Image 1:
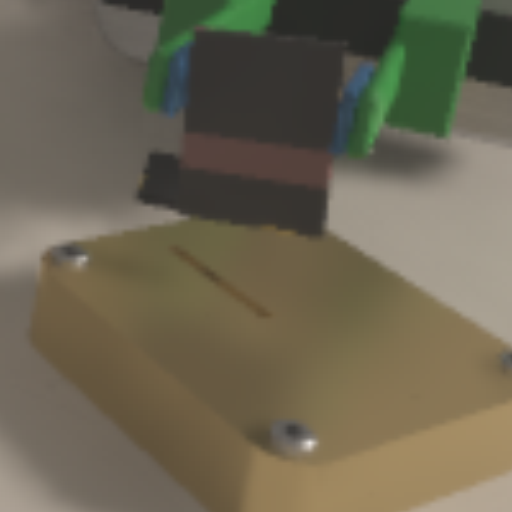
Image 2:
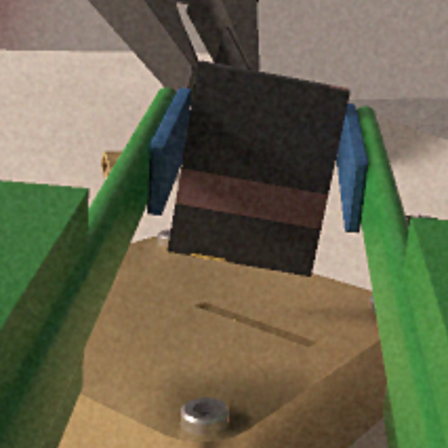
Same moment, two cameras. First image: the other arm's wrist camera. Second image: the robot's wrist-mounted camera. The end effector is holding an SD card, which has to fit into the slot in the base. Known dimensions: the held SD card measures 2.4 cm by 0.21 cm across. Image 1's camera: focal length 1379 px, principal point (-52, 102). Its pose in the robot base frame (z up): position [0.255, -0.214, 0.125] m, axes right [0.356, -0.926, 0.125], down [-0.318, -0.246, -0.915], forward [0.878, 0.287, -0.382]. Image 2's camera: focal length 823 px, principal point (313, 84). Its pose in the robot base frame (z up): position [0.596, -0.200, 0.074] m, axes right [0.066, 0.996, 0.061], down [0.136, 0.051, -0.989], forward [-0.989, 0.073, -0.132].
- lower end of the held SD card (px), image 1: (249, 225)
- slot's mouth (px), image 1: (218, 280)
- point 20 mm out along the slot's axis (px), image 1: (243, 173)
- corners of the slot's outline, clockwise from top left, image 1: (166, 247), (177, 245), (274, 316), (263, 319)
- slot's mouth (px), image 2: (253, 323)
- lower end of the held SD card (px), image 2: (239, 262)
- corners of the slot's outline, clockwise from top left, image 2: (194, 305), (203, 301), (317, 342), (309, 347)
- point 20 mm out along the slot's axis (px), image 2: (259, 207)
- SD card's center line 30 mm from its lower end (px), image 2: (273, 87)
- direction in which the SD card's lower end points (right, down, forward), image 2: [-0.19, 0.96, 0.21]
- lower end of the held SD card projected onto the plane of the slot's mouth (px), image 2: (236, 325)
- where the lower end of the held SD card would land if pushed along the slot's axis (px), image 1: (235, 282)
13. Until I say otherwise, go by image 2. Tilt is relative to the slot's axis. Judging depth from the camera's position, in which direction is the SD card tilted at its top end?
Toward the camera's position
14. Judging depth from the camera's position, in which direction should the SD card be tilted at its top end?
Away from the camera's position
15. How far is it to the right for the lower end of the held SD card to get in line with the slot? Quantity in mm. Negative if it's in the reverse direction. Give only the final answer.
2.8
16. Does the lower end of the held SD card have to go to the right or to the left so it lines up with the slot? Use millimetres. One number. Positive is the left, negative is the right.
-2.8
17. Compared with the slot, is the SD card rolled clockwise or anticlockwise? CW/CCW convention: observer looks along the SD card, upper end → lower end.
anticlockwise
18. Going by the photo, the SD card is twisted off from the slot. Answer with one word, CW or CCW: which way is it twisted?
CCW
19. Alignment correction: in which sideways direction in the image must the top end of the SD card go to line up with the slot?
Left
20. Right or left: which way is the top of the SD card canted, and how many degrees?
Right, 7 degrees
